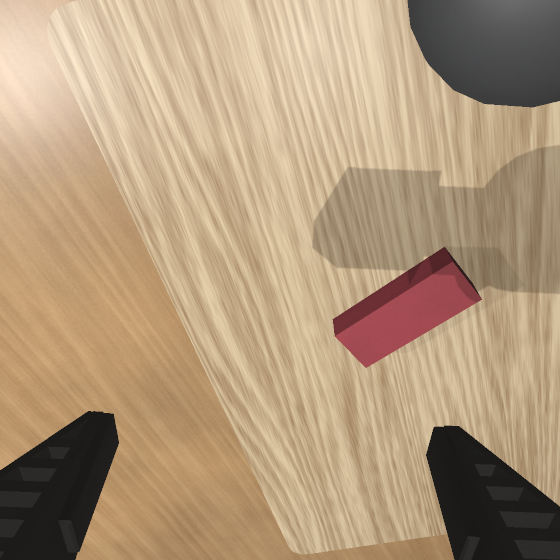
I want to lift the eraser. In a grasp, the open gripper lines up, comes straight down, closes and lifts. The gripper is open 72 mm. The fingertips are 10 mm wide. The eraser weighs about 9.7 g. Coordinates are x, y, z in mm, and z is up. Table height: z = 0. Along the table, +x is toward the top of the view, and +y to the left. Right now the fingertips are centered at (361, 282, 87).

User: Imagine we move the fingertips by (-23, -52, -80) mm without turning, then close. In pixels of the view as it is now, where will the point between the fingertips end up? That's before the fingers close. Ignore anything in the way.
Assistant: (416, 315)

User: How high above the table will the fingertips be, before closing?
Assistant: 6 mm

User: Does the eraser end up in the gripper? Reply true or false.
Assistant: true

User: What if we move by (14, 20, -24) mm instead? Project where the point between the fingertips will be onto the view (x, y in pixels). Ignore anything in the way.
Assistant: (196, 322)

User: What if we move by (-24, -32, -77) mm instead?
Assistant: (363, 322)

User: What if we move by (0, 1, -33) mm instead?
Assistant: (271, 344)

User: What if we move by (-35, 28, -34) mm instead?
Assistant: (190, 427)
